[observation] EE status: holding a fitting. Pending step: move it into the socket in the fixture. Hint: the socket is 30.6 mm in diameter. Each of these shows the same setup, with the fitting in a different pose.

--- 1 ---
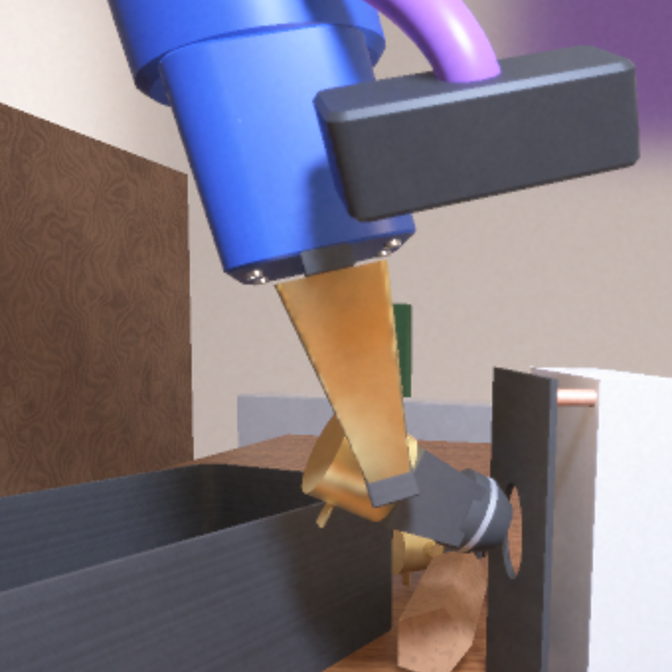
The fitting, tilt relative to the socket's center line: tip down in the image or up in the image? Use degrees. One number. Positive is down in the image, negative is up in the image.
23

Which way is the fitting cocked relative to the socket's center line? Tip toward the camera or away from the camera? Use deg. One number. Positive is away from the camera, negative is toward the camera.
17
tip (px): [497, 525]
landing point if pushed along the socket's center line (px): [510, 525]

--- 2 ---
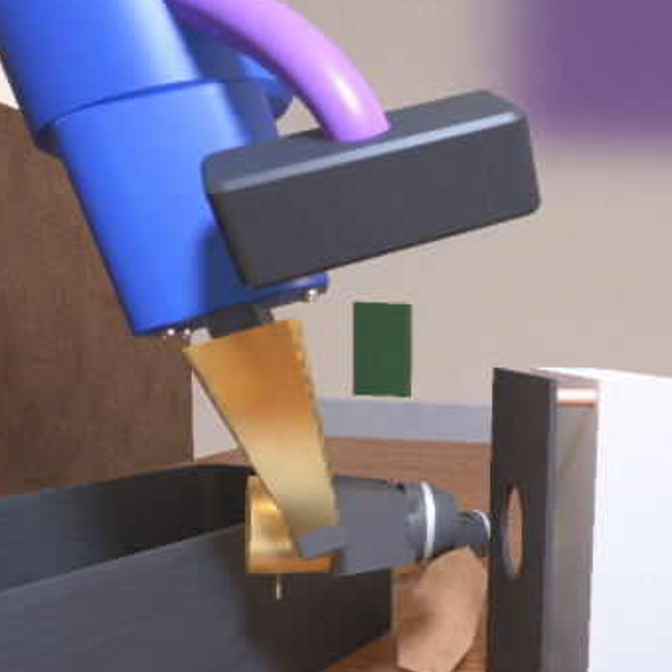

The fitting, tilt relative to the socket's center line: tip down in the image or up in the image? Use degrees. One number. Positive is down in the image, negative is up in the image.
1

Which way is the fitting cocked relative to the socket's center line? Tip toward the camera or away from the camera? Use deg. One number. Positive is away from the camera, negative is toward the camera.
7
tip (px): [451, 522]
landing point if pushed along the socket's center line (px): [510, 521]

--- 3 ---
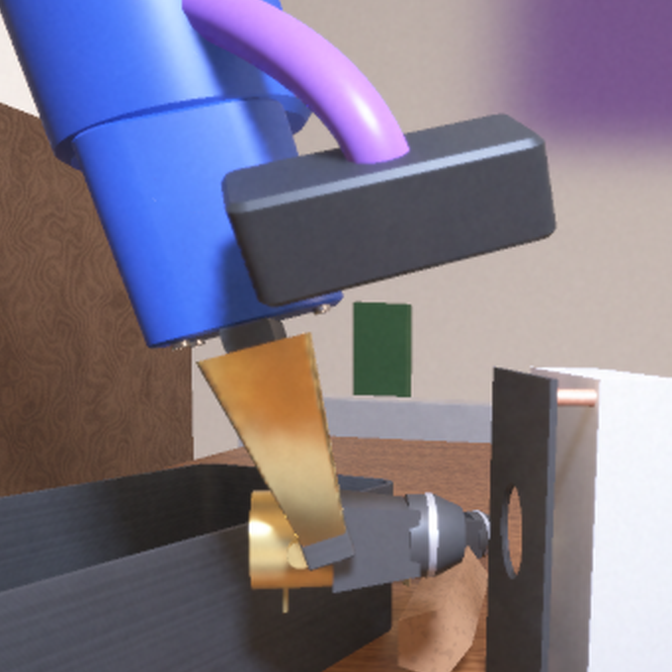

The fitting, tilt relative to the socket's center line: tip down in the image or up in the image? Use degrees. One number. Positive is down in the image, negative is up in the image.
0

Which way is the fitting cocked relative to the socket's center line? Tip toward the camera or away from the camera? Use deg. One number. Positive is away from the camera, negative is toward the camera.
0
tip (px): [460, 534]
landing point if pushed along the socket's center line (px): [514, 532]
